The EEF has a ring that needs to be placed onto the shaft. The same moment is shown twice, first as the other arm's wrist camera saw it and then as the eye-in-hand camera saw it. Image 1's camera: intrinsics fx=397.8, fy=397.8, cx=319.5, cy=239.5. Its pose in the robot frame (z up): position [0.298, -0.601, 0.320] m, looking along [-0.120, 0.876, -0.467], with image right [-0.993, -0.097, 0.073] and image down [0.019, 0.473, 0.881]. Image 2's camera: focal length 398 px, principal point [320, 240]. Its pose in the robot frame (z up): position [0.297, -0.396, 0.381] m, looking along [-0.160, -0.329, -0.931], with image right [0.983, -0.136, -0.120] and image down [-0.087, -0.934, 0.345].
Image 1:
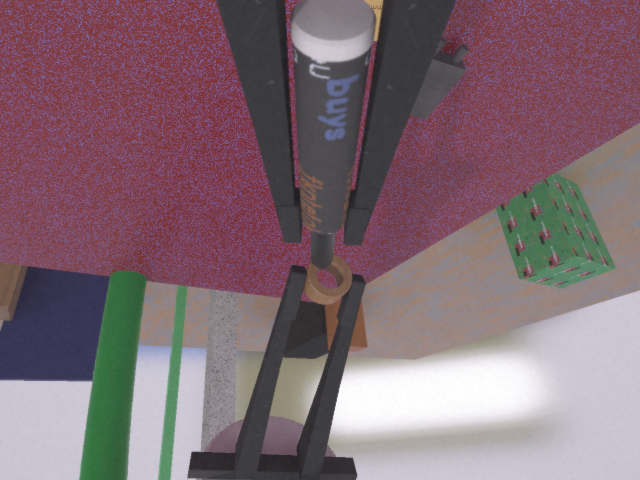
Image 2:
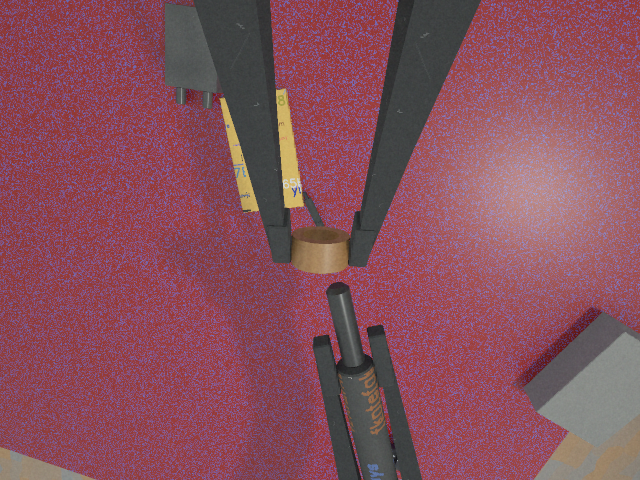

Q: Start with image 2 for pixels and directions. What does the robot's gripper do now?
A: Swing the ring's back end 15° left, pivoting on its leading end. Shift the ring 4.1 mm right and 1.5 mm farther from the camera. Then push it straight on.
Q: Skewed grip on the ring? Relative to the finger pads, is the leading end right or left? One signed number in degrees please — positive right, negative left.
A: 0
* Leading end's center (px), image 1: [330, 274]
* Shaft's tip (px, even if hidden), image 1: [321, 259]
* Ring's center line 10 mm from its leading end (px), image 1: [323, 282]
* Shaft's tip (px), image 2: [336, 285]
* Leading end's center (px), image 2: [319, 262]
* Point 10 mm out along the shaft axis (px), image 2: [330, 260]
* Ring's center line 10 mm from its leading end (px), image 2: [320, 235]
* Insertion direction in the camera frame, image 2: [0.22, 0.93, 0.31]
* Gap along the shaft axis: 10.5 mm
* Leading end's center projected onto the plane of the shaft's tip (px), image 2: [325, 289]
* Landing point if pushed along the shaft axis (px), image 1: [331, 264]
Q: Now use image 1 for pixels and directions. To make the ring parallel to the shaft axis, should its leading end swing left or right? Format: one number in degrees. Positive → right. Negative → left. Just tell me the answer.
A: -15
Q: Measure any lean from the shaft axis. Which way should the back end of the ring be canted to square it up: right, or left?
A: It should be canted right.
